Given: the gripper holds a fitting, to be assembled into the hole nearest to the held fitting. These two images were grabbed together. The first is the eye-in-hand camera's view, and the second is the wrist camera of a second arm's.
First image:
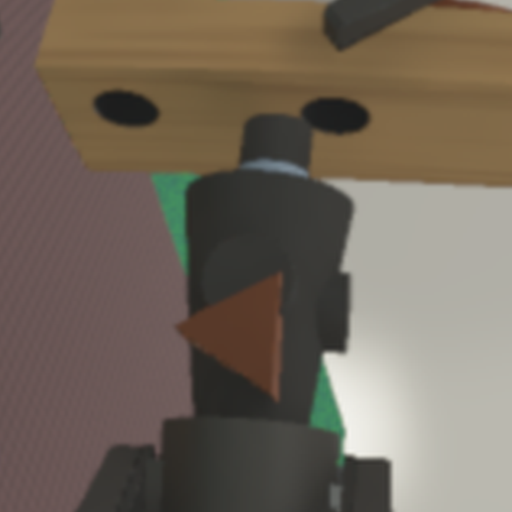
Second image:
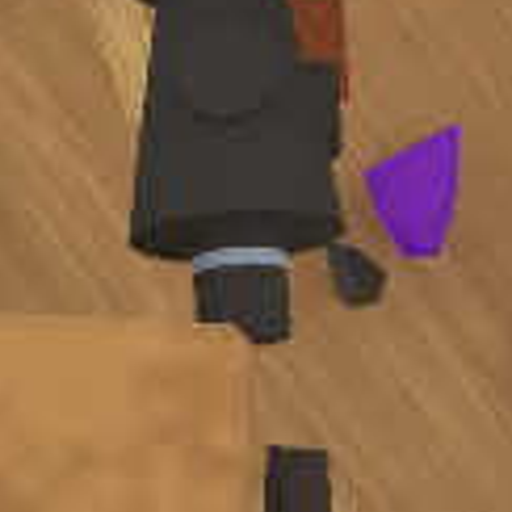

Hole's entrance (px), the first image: [335, 116]
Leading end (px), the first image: [278, 127]
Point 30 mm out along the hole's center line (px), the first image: [320, 282]
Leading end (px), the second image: [245, 340]
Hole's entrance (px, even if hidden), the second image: [171, 392]
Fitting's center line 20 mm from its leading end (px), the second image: [233, 178]
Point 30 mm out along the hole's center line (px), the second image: [187, 132]
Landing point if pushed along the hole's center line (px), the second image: [243, 402]
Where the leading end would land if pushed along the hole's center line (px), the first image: [284, 89]

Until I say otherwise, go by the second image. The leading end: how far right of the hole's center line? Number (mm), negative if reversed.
8

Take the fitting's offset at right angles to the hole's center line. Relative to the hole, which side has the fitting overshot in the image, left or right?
Right

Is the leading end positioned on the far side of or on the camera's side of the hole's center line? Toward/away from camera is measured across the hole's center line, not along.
Far side

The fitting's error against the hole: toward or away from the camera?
Away
